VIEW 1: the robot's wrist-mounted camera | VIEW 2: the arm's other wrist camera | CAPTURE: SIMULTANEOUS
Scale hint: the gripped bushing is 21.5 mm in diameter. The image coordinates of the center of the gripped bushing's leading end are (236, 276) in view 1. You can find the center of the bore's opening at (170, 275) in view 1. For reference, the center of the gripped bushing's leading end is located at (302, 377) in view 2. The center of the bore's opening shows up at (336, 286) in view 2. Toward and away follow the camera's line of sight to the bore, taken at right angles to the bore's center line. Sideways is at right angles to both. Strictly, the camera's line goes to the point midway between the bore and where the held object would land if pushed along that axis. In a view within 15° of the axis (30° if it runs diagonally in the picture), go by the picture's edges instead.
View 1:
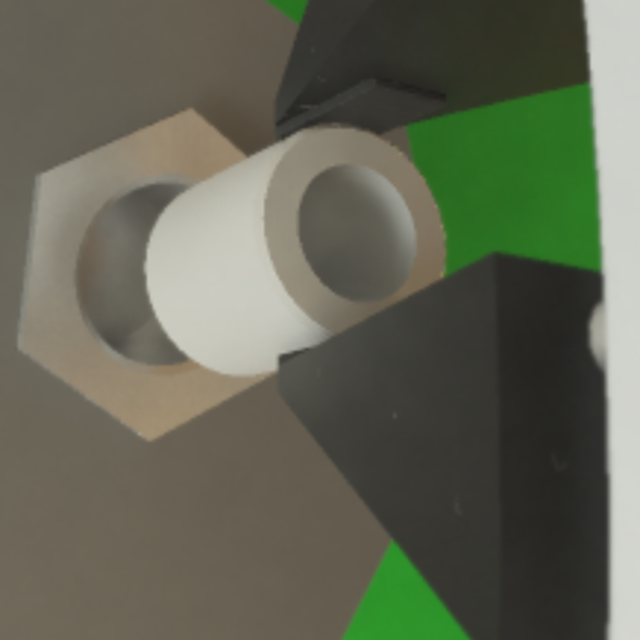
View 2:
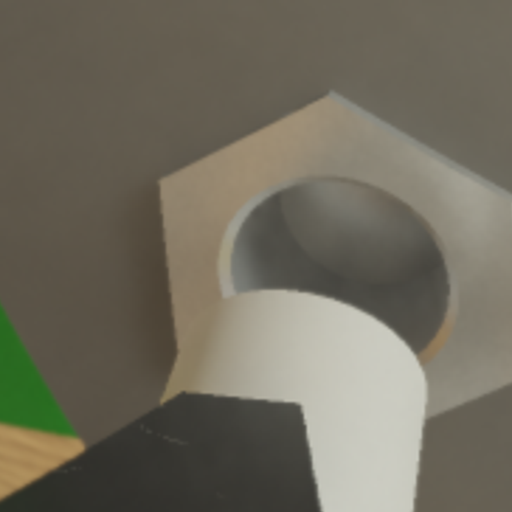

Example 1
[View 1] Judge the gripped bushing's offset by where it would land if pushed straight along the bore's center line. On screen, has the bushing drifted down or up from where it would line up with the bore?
Up

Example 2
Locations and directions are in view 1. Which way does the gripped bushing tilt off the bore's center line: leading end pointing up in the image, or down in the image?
Down

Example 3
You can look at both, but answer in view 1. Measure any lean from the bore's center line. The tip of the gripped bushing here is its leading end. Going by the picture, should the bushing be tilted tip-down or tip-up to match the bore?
tip-up

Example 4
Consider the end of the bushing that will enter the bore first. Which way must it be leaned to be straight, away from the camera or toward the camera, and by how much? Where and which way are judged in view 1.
Toward the camera, 2°

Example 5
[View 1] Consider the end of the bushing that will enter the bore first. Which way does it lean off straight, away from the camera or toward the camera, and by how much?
Away from the camera, 2°
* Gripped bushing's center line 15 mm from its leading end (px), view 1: (313, 248)
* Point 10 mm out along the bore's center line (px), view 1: (210, 282)
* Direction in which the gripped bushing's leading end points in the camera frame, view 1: [-0.48, -0.01, 0.88]
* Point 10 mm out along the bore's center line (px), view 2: (315, 336)
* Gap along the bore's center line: 15.7 mm
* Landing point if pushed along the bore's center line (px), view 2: (336, 296)
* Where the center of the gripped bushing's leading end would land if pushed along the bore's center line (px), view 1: (171, 266)
